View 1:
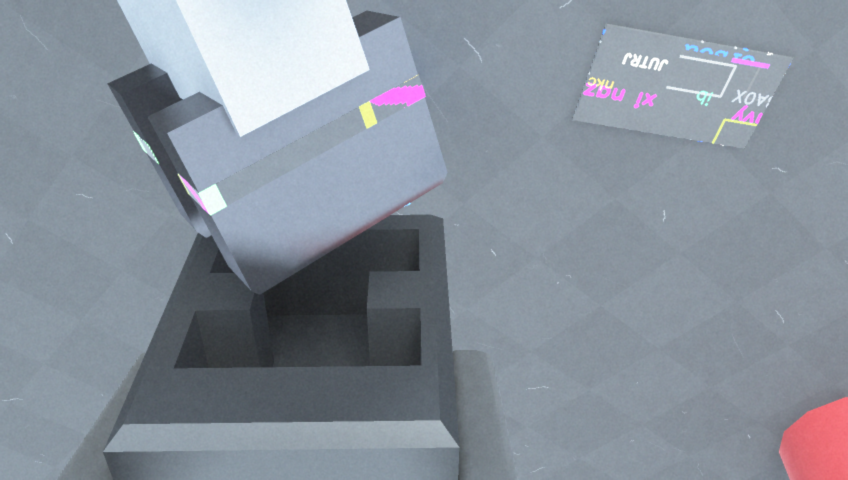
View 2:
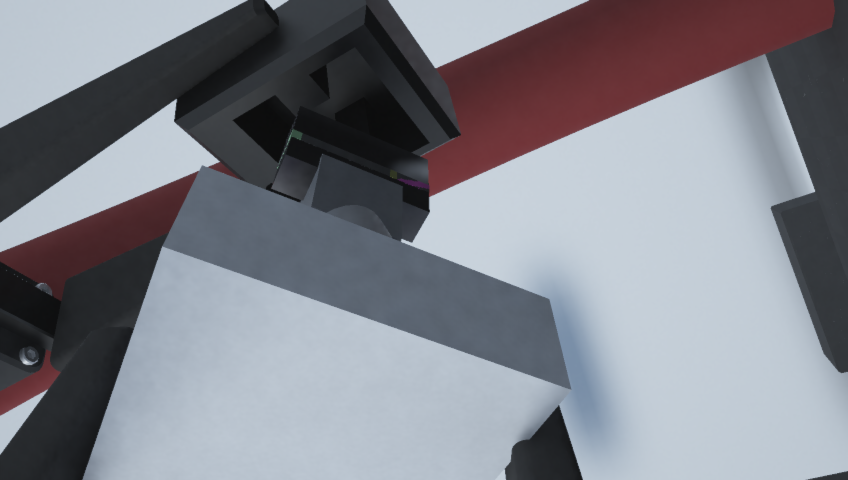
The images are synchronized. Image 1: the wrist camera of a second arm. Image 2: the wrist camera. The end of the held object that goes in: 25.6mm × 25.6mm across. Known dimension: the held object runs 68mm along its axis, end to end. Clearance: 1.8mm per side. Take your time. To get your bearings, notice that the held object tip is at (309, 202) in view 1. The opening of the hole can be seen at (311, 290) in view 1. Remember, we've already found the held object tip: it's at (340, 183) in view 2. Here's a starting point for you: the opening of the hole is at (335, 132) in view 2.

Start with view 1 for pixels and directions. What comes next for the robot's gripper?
Swing the held object's tail end 16 degrees right and 3 degrees closer to the camera, pivoting on its leading end. Turn it 34 degrees clockwise, as seen from its tail end. Then guide it straight in.
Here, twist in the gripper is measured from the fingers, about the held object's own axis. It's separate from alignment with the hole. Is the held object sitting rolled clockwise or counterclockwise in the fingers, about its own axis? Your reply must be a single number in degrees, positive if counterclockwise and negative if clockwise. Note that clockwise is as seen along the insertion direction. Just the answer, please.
-26
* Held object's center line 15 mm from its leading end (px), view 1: (260, 92)
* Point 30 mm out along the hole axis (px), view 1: (288, 77)
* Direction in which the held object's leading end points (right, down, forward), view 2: [-0.01, -0.57, 0.82]
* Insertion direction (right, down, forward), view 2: [-0.15, -0.75, 0.65]
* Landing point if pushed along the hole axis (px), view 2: (335, 136)
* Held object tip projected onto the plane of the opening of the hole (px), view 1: (318, 293)
